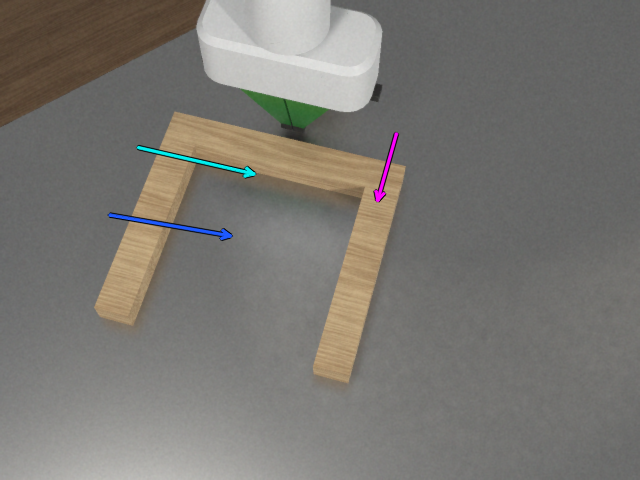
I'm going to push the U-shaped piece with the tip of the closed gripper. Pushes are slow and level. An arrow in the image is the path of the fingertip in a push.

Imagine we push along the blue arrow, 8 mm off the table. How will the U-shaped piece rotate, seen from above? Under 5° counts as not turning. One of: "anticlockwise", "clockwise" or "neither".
anticlockwise
